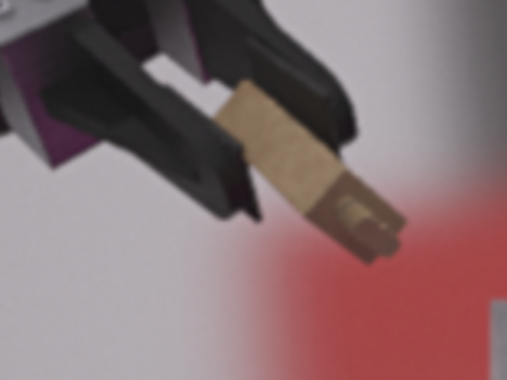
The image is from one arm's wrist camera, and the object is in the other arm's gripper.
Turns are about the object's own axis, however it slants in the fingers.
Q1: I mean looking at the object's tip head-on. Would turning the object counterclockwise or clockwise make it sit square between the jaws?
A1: Clockwise
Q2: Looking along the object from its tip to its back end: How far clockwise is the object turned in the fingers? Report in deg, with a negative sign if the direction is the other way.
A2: -28
